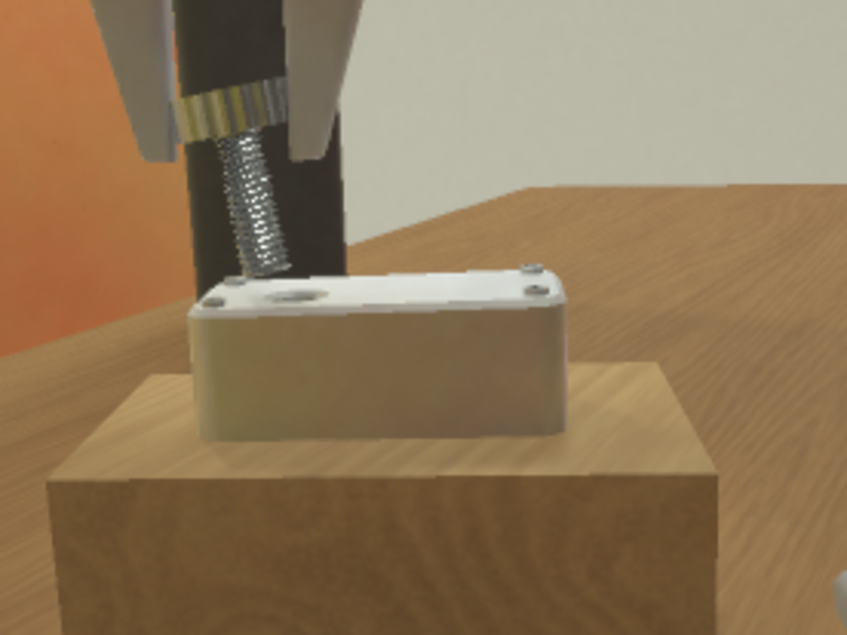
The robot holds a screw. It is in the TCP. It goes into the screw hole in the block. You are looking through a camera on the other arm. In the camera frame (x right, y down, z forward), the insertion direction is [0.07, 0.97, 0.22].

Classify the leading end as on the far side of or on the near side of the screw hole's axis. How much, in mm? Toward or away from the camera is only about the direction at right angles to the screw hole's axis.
Can't tell exactly from this view: somewhere between 1.0 mm to the near side and 14.0 mm to the far side. A closer look or another angle would help.
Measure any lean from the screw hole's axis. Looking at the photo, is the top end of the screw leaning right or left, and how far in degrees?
Left, 7.9°
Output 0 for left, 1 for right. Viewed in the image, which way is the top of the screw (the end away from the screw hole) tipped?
0
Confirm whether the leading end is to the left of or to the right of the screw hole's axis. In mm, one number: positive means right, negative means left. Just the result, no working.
-5.7
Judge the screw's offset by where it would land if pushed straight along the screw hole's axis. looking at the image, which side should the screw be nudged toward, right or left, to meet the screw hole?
right
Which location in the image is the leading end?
(266, 272)
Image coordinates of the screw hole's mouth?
(296, 295)
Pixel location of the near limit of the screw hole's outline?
(297, 300)
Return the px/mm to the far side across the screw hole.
0.9
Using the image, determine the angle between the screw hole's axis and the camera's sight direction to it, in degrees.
79.8
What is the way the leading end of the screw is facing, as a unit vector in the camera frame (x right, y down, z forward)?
[0.21, 0.96, 0.18]
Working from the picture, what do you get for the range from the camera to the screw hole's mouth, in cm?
25.7 cm
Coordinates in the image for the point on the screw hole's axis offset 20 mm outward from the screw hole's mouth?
(290, 194)
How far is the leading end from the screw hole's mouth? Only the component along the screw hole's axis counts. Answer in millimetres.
4.6 mm
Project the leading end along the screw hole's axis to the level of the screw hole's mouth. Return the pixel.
(267, 294)
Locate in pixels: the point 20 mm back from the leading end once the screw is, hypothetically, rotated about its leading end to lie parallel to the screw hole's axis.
(259, 171)
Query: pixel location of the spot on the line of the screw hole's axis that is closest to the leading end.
(294, 272)
